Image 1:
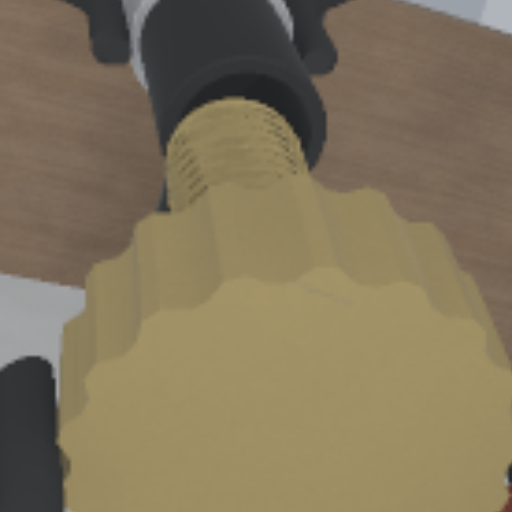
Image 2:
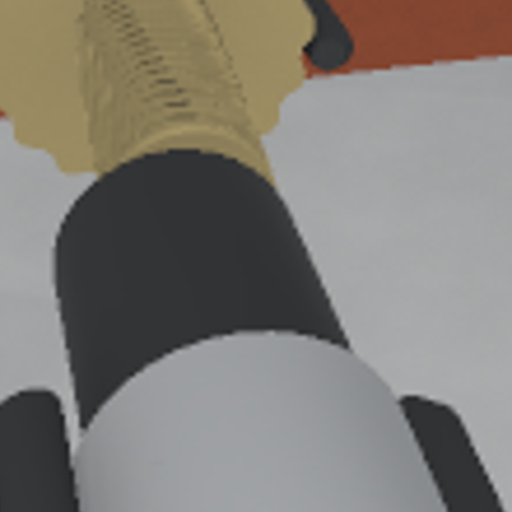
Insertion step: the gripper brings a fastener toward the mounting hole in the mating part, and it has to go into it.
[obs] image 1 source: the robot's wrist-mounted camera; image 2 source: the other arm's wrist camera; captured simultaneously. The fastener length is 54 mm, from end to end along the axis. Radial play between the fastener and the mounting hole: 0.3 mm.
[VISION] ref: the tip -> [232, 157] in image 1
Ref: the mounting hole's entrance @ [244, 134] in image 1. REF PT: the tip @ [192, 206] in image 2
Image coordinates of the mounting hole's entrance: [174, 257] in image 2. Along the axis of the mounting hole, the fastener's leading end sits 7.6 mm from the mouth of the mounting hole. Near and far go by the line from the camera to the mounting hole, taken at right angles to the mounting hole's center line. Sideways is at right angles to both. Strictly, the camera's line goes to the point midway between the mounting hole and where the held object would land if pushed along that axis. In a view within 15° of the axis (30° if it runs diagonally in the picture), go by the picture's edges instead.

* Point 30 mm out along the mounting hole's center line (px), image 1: [289, 269]
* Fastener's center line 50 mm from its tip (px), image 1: [289, 441]
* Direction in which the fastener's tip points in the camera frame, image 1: [0.06, -0.63, 0.77]
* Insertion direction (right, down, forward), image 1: [0.02, -0.64, 0.77]
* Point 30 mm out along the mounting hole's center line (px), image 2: [125, 106]
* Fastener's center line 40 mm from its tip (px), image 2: [144, 34]
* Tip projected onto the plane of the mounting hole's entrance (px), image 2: [207, 250]
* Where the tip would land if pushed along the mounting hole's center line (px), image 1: [223, 127]

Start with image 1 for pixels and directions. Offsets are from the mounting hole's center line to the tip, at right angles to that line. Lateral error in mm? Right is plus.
-2.2 mm
